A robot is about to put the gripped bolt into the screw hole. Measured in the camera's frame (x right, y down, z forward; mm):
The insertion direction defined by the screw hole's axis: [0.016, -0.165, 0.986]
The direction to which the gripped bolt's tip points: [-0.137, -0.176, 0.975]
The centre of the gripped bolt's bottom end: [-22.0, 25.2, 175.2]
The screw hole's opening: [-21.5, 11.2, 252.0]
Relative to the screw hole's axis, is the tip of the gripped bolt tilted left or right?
left
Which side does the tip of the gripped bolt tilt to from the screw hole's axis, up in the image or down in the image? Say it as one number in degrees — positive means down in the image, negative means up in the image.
-1
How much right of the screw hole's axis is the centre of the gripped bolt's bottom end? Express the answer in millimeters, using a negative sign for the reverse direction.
0.7
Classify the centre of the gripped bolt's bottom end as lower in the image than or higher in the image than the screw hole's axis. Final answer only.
lower
